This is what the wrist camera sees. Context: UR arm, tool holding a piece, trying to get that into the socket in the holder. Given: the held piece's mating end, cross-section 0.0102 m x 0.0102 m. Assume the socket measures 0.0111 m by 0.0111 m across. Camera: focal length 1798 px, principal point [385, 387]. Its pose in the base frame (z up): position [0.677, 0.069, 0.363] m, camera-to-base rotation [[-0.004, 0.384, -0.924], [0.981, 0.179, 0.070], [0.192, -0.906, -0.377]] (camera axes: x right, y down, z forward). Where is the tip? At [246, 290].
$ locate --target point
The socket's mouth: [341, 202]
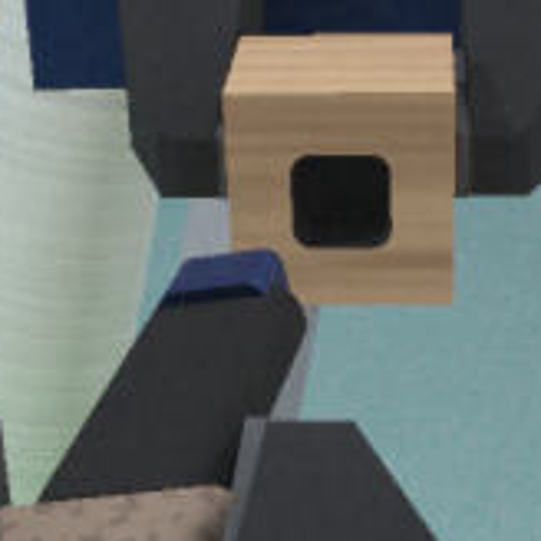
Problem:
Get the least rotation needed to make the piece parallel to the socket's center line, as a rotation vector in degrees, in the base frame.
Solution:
[1, -3, 7]
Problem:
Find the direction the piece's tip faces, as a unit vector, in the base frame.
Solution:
[-0.98, 0.13, 0.13]
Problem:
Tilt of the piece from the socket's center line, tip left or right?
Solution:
Right
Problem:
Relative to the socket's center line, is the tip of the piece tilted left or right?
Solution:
Right
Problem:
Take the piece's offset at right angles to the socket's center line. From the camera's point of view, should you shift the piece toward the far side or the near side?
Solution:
The far side
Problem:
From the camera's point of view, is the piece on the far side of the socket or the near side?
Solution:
The near side
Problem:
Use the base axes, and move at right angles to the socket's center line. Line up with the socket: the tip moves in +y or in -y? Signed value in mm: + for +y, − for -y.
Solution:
8.1
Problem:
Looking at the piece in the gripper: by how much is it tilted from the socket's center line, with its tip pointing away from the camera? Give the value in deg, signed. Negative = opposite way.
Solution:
-3
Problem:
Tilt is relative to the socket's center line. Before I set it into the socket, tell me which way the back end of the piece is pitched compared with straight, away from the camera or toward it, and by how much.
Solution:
Away from the camera by 3°
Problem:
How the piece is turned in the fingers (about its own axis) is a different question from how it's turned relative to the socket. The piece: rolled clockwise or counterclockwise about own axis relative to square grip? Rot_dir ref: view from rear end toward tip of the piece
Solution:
Counterclockwise
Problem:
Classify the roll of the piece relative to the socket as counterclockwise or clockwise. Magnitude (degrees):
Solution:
Counterclockwise, 11°
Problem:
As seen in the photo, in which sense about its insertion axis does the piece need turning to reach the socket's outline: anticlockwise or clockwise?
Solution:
clockwise
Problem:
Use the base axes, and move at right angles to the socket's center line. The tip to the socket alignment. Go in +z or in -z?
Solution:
-z
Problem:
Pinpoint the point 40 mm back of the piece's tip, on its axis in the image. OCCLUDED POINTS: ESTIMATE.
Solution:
[129, 512]
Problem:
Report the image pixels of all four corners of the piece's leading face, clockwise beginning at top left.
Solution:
[200, 259], [274, 249], [292, 320], [219, 329]
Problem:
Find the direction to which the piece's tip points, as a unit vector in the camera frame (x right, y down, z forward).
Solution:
[0.15, -0.47, 0.87]
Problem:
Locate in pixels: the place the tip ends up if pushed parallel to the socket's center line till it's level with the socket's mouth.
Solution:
[270, 181]
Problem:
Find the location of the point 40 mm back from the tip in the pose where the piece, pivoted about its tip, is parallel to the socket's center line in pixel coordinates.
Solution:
[199, 504]
